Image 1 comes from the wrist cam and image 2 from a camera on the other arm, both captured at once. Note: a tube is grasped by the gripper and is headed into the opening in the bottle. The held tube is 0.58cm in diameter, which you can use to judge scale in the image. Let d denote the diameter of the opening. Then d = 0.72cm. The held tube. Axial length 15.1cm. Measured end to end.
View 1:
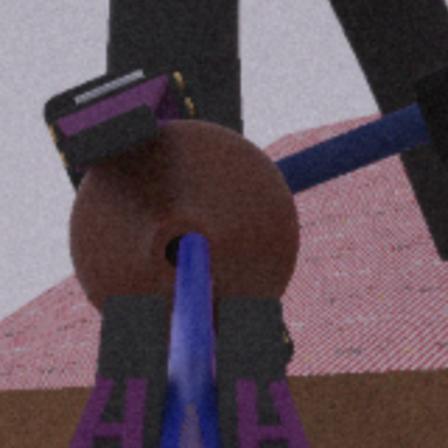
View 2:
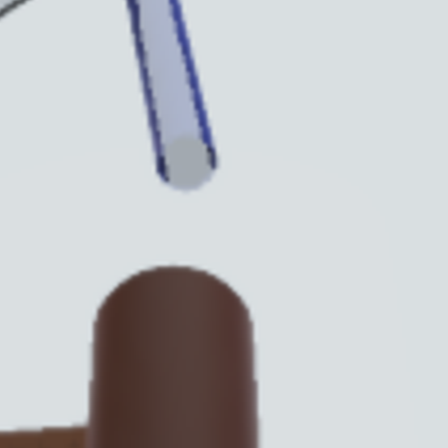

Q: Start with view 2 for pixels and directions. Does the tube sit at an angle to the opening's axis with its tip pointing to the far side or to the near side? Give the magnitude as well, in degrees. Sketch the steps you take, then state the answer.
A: Tip at (186, 162)
30 mm back along its center line: (161, 42)
If it were straight, that would be at (185, 32)
The difference has a component of 9.8 px to the far side
At about 9.19 px/mm, that's 9.8 / 9.19 = 1.1 mm
Its tail end leans asin(1.1 / 30) = 2° that way, so its tip points to the near side
So: 2° to the near side

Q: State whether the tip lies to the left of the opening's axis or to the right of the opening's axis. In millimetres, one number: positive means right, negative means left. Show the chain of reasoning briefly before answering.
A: Tip at (186, 162), opening at (173, 337)
Gap along the axis ≈ 25.6 mm
Pushed straight in, it lands at (188, 302)
Its miss has a component of 15.2 px right
Scale that way ≈ 11.96 px/mm
Offset = 15.2 / 11.96 = 1.3 mm
So: 1.3

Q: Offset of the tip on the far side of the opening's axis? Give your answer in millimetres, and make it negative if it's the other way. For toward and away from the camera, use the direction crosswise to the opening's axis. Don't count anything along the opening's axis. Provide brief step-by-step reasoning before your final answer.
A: Tip at (186, 162), opening at (173, 337)
Gap along the axis ≈ 25.6 mm
Pushed straight in, it lands at (188, 302)
Its miss has a component of 34.7 px to the near side
Scale that way ≈ 10.42 px/mm
Offset = 34.7 / 10.42 = 3.3 mm
So: -3.3

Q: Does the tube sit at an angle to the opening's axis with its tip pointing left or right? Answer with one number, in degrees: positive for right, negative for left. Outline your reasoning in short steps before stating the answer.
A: Tip at (186, 162)
30 mm back along its center line: (161, 42)
If it were straight, that would be at (185, 32)
The difference has a component of 23.7 px left
At about 9.61 px/mm, that's 23.7 / 9.61 = 2.5 mm
Its tail end leans asin(2.5 / 30) = 5° that way, so its tip points right
So: 5
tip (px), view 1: (193, 247)
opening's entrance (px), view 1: (181, 252)
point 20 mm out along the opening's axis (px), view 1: (180, 258)
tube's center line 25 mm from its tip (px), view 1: (193, 268)
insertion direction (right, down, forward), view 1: [0.00, -0.18, 0.98]
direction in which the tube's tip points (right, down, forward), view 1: [0.00, -0.27, 0.96]
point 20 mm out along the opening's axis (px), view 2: (173, 224)
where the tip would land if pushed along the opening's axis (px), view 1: (194, 241)

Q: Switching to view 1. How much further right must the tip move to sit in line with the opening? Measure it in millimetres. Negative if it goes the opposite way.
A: -2.6

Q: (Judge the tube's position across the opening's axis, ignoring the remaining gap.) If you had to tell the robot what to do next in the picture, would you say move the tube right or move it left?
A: I'd say move it left.
